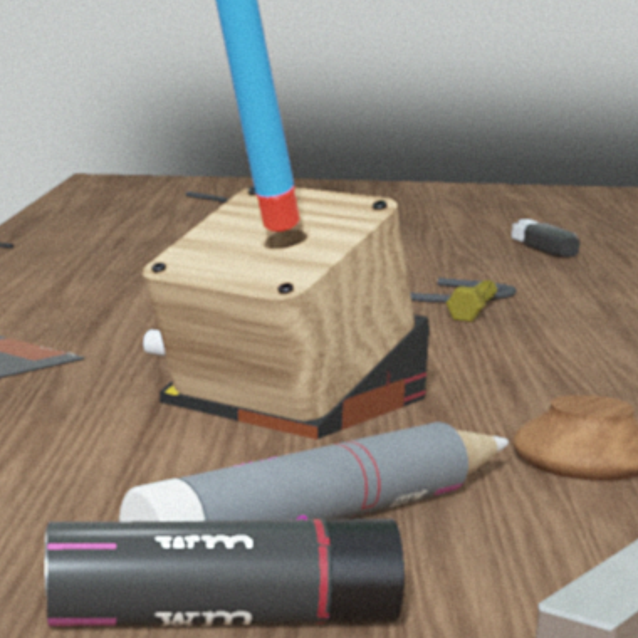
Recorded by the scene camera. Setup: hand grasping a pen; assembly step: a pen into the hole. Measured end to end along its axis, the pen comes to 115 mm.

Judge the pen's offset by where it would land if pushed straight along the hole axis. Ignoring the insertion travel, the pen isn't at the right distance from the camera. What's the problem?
It's too close to the camera.

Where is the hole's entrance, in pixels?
(284,236)

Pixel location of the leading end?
(282,224)

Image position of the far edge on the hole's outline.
(283,227)

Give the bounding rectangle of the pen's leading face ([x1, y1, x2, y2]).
[266, 216, 297, 231]

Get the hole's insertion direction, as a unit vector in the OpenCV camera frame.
[0.22, 0.79, 0.57]

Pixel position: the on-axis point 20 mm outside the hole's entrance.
(272,174)

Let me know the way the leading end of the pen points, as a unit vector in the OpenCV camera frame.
[0.22, 0.79, 0.57]

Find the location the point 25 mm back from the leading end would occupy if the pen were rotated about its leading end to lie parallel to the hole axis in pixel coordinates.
(265,143)

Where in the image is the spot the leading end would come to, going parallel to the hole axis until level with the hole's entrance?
(285,243)

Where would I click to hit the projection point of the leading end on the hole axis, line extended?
(281,217)

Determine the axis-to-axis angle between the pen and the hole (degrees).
0
